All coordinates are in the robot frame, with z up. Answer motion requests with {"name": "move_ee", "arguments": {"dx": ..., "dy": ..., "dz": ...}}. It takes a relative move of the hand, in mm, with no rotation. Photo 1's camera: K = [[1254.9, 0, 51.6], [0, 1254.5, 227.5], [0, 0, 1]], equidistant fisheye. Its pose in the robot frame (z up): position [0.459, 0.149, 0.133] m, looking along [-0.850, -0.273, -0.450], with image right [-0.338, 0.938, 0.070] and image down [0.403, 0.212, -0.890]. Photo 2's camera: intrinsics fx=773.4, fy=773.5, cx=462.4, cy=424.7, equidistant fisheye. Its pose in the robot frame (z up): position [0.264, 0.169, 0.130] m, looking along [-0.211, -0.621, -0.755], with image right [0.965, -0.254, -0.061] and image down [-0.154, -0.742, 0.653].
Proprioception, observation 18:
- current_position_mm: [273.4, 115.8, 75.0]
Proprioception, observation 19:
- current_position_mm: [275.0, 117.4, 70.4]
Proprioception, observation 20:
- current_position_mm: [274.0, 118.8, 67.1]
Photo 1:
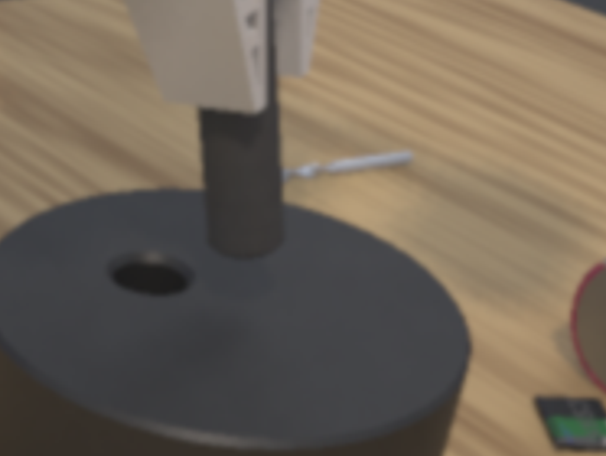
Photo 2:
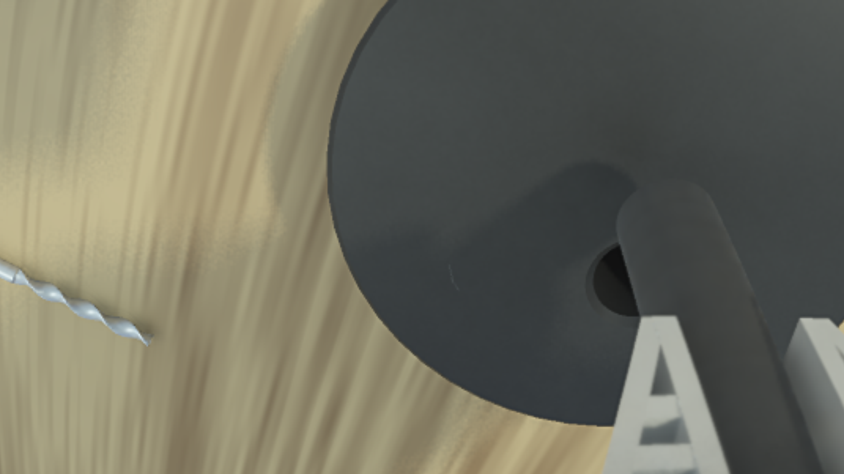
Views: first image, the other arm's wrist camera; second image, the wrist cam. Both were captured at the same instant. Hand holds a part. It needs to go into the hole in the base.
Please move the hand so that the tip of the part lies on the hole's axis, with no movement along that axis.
{"name": "move_ee", "arguments": {"dx": -4.4, "dy": -16.6, "dz": 0.0}}

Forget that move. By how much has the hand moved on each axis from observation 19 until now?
[-1.0, 1.4, -3.3]
